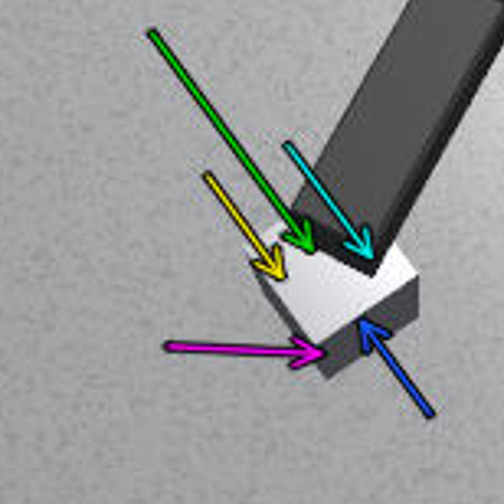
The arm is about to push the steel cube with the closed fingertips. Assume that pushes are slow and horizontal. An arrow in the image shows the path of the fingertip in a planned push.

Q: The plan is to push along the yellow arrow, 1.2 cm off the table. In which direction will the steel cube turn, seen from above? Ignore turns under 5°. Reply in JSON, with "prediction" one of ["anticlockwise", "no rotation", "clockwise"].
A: {"prediction": "anticlockwise"}

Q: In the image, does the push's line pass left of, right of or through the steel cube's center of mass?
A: Left of it

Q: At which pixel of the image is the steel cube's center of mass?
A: (335, 284)

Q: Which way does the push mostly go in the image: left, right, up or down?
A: down

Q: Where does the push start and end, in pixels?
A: From (207, 176) to (281, 276)
